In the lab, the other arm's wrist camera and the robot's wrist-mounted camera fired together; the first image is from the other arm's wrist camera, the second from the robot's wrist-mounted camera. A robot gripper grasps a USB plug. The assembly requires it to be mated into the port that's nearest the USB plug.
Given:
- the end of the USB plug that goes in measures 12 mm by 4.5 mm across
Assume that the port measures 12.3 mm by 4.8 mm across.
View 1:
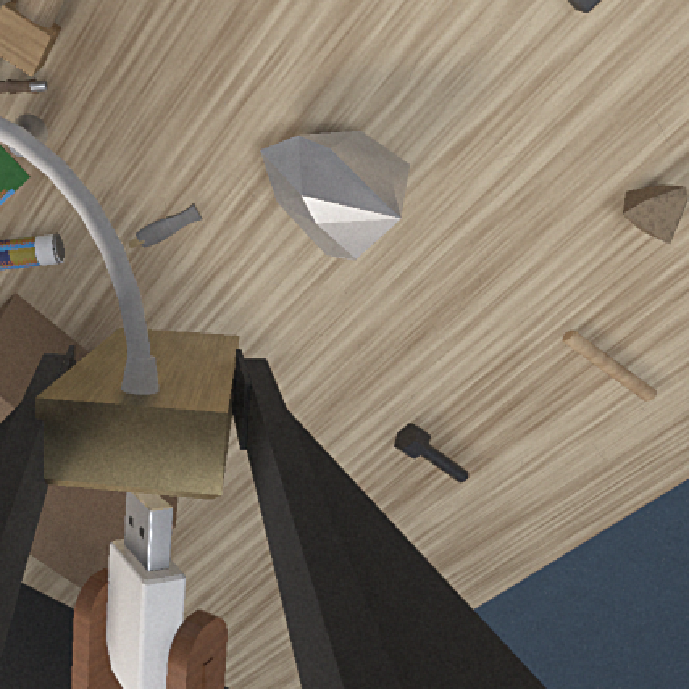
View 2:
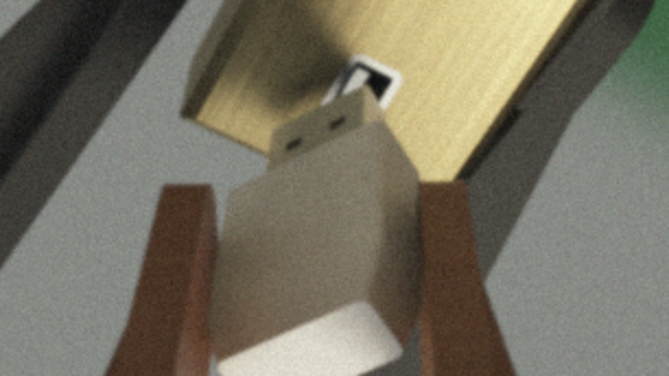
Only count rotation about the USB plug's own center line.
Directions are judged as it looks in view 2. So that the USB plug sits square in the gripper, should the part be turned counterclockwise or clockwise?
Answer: clockwise
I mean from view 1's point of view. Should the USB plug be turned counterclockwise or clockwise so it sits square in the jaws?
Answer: counterclockwise
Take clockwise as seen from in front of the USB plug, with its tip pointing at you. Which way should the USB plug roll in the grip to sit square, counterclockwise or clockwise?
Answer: counterclockwise
